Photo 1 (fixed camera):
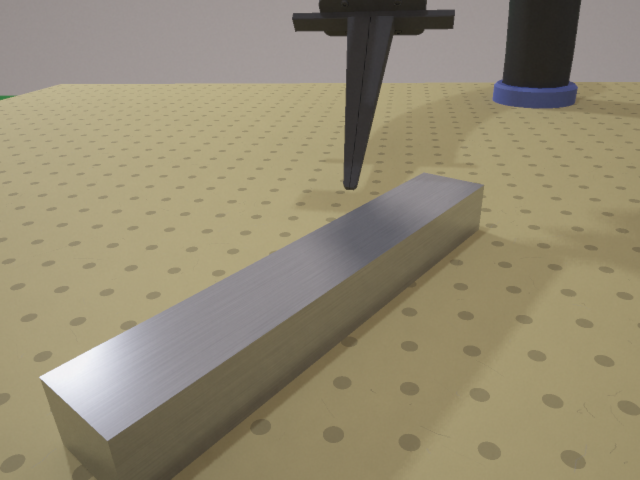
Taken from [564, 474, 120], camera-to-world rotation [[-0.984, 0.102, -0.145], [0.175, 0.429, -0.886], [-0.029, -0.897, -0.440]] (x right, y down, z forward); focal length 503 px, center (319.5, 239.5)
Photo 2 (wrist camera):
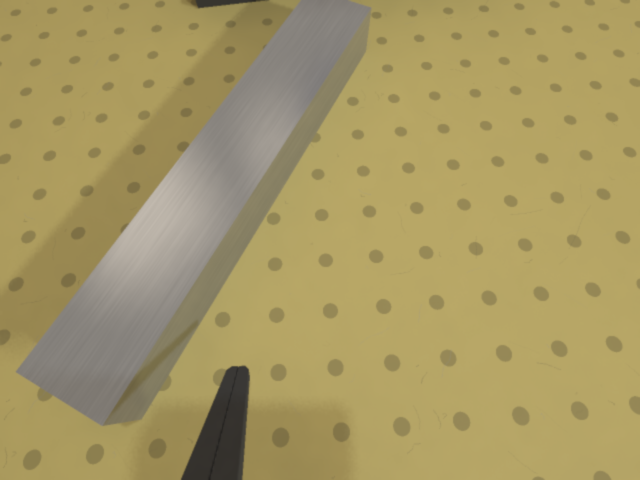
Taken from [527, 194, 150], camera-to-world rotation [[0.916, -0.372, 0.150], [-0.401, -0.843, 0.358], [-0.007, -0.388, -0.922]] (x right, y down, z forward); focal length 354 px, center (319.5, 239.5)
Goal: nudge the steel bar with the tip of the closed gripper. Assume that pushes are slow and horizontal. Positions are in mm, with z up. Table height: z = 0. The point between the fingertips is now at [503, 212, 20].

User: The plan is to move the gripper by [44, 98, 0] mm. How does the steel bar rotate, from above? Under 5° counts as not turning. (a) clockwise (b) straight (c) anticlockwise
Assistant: b

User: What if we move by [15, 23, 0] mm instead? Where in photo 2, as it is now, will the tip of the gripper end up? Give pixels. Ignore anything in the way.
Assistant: [257, 293]
